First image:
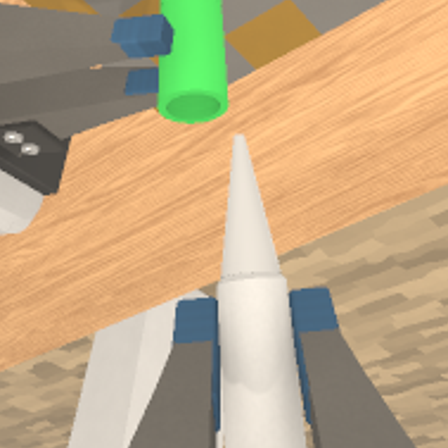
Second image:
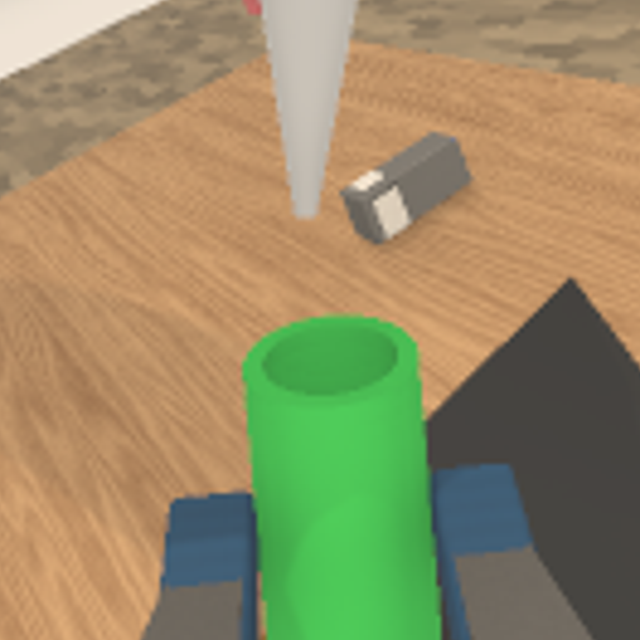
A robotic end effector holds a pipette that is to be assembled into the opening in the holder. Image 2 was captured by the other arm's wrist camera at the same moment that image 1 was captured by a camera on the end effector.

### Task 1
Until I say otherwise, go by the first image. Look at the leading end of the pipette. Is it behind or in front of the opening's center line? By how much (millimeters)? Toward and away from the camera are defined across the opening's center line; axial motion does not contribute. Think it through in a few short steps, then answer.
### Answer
The first image: tip at [238, 135], opening at [193, 107]
The second image: tip at [305, 213], opening at [330, 357]
Let g be the gap along the axis, d the offset away from the first image's camera, and s the offset to the right in the first image
s ≈ 9.2 mm
In the first image it looks 6.0 mm out along the axis: 0.89 g + 0.46 d - 0.02 s = 6.0
In the second image it looks -1.2 mm across the axis (right is positive): 0.96 d + 0.27 s = -1.2
Solving: g = 8.9 mm, d = -3.8 mm
Final answer: In front, 3.8 mm

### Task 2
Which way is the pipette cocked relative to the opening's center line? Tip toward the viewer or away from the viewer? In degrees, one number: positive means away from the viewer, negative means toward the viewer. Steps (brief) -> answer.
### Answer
If it were straight, the pipette would be seen about 66° from end-on
It's seen about 71° from end-on
Its tail end leans 71 - 66 = 5° away from the viewer, so its tip points toward the viewer
Final answer: -5

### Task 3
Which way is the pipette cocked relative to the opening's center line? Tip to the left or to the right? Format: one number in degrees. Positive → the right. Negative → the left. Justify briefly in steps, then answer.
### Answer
Tip at [238, 135]
30 mm back along its center line: [254, 310]
If it were straight, that would be at [253, 308]
The difference has a component of 1.7 px to the right
At about 5.98 px/mm, that's 1.7 / 5.98 = 0.3 mm
Its tail end leans asin(0.3 / 30) = 1° that way, so its tip points to the left
Final answer: -1
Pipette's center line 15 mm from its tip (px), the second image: [307, 57]
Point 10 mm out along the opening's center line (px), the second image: [320, 243]
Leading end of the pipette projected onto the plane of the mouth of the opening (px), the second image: [313, 306]
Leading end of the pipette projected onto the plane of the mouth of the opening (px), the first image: [235, 95]
